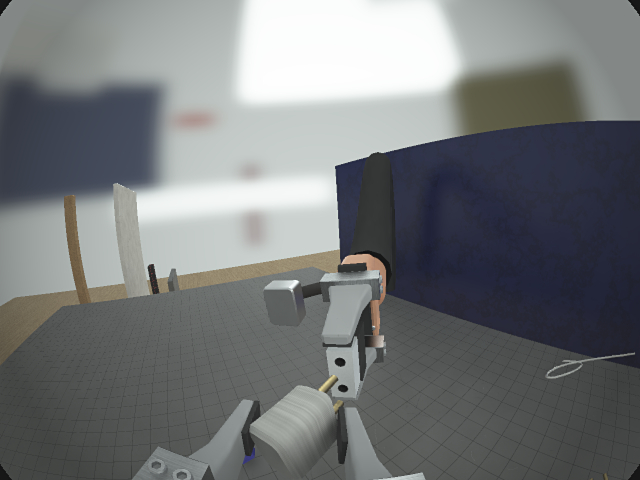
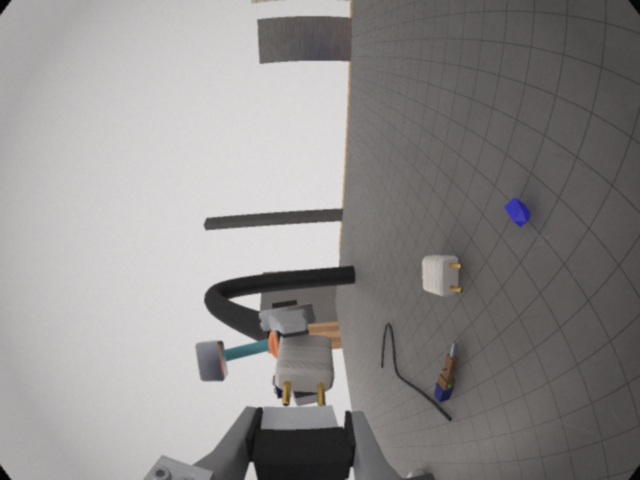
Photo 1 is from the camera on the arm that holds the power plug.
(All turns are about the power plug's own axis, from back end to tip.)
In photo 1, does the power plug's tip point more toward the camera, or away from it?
Away

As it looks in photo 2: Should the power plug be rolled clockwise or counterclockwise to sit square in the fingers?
Counterclockwise

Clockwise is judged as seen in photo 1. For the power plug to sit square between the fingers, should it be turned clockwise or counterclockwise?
Clockwise

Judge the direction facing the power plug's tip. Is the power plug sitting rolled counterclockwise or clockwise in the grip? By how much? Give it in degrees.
Clockwise, 16.9°
